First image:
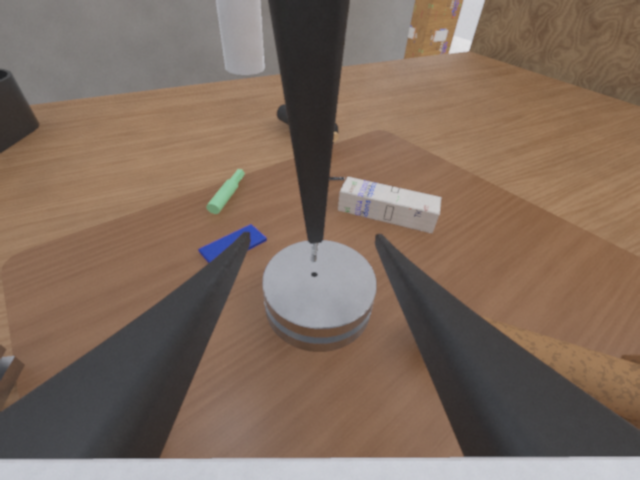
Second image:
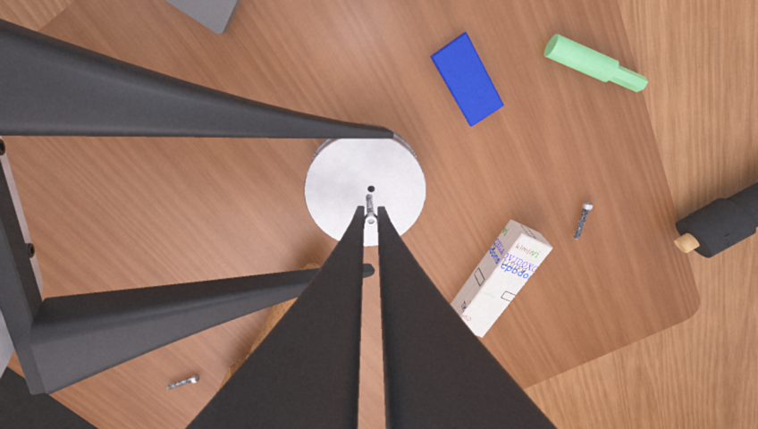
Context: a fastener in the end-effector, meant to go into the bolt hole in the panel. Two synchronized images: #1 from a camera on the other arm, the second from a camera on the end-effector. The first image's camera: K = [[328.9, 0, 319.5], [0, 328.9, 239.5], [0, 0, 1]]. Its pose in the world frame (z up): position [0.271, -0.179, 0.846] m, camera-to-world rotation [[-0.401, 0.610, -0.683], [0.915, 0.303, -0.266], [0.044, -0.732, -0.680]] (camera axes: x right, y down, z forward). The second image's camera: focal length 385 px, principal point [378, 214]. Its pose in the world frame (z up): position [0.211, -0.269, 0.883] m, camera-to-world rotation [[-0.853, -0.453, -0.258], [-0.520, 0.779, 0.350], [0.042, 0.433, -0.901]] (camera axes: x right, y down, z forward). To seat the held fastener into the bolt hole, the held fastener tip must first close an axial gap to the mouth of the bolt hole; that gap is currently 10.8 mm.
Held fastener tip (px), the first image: [313, 260]
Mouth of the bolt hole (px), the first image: [314, 274]
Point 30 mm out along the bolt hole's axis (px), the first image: [316, 225]
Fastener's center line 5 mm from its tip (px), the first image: [314, 252]
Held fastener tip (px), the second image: [369, 196]
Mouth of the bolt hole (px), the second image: [371, 188]
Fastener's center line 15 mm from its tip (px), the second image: [370, 214]
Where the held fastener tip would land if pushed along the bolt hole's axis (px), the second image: [368, 187]
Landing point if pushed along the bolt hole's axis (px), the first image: [312, 276]
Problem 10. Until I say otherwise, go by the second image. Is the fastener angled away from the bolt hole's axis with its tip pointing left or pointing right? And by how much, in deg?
Left, 0.7°
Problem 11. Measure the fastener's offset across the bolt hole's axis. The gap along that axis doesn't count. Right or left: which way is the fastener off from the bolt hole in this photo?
It's off to the left.
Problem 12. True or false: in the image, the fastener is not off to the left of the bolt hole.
False
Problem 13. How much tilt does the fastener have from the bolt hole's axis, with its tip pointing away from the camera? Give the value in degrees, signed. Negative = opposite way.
-3.0
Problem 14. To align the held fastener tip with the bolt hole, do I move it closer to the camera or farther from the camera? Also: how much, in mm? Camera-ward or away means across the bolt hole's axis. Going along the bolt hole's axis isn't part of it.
Farther, 0.9 mm
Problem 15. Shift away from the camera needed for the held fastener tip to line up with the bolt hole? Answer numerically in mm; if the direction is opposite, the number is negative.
+0.9
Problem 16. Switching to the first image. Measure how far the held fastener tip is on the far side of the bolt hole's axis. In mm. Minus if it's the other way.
-1.2
